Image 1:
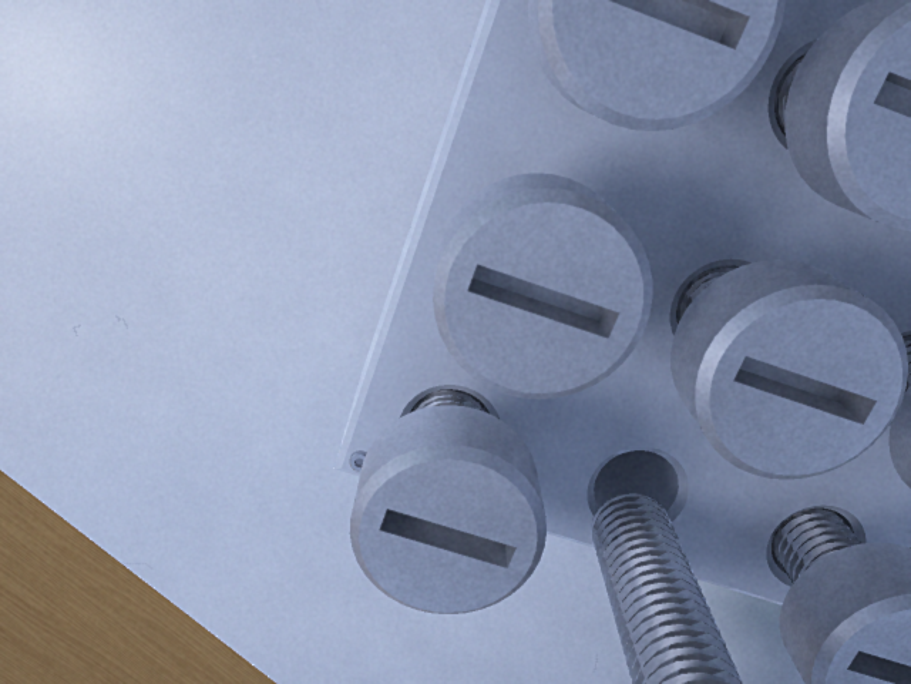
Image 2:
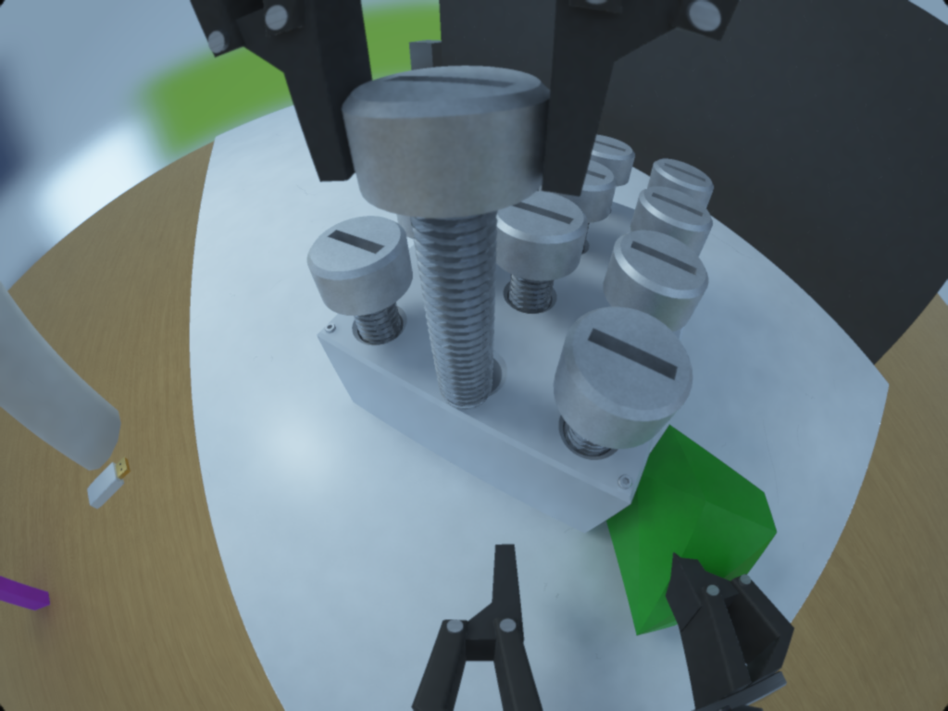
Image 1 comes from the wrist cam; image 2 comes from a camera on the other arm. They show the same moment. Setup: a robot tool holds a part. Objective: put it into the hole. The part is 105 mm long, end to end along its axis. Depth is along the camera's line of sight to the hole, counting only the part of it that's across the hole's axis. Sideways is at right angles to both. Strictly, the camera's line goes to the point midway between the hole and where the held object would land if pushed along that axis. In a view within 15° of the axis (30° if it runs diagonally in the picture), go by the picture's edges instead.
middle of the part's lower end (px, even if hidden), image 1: (629, 524)
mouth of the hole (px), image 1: (637, 492)
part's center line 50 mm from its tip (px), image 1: (680, 669)
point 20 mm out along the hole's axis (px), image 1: (656, 537)
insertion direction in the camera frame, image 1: [0.00, -0.34, 0.94]
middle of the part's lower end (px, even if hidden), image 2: (465, 387)
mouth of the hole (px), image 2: (475, 370)
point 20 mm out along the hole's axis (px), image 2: (474, 338)
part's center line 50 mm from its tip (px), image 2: (458, 290)
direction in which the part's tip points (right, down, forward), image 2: [0.02, 0.59, 0.81]
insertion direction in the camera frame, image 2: [0.02, 0.59, 0.80]
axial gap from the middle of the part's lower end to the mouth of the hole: 1.1 mm
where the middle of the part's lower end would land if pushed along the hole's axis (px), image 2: (465, 388)
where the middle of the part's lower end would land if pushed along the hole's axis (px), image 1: (628, 522)

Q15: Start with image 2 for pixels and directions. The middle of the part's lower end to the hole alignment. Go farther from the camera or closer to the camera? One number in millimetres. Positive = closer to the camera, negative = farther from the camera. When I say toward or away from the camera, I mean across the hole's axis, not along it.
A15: -8.0

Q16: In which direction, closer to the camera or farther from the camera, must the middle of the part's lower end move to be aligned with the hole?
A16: farther

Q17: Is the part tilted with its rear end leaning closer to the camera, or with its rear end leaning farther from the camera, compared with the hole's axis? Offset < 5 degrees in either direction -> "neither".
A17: neither
